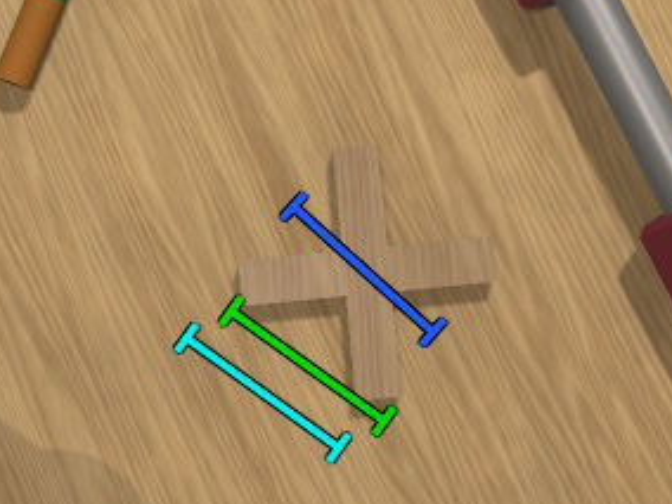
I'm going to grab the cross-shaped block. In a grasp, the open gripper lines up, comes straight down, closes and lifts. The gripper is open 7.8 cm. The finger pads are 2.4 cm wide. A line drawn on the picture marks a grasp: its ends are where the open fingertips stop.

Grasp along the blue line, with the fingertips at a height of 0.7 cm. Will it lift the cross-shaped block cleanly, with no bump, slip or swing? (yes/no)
yes
